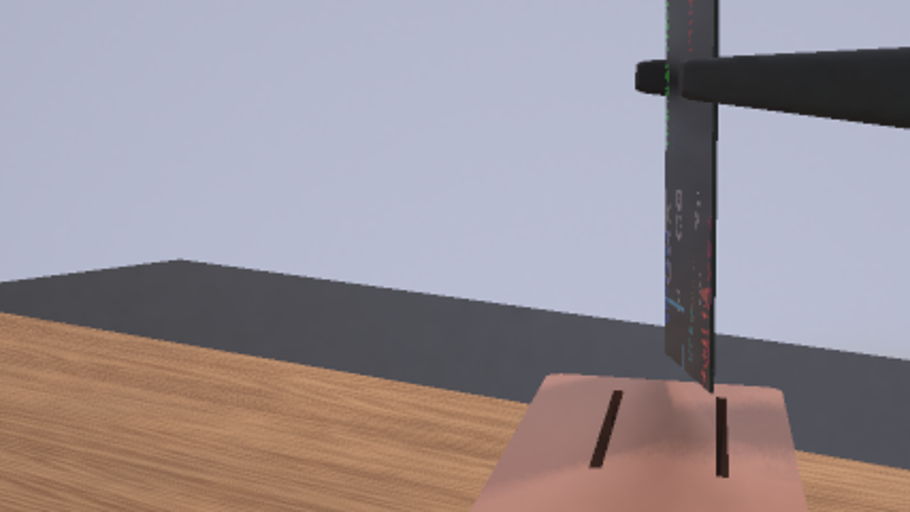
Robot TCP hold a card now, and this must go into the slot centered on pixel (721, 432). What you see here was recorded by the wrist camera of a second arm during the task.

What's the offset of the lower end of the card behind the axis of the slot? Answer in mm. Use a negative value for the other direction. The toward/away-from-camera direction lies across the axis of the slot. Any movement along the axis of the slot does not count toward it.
31.0
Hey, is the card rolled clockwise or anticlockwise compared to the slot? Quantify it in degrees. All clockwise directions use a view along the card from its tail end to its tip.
anticlockwise, 10.0 degrees
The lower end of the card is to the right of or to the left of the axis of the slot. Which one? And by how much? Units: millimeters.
left, 7.1 mm
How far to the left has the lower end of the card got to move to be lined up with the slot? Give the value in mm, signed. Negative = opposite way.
-7.1
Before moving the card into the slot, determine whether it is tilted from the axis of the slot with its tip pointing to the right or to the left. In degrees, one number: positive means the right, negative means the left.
3.8
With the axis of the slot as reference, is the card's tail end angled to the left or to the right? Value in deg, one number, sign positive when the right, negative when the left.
-3.8
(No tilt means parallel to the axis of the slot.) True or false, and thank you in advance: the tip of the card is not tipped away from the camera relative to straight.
True
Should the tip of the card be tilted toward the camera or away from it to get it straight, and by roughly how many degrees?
Away from the camera, 3.3°
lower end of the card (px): (687, 371)
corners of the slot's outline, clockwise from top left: (715, 397), (726, 398), (729, 477), (716, 476)
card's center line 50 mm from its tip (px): (689, 95)
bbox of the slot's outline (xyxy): [715, 397, 729, 477]
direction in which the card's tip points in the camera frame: [0.01, 0.96, 0.29]
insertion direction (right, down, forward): [-0.05, 0.94, 0.35]
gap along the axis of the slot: 3.8 mm
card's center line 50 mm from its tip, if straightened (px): (707, 95)
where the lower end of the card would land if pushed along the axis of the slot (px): (685, 391)
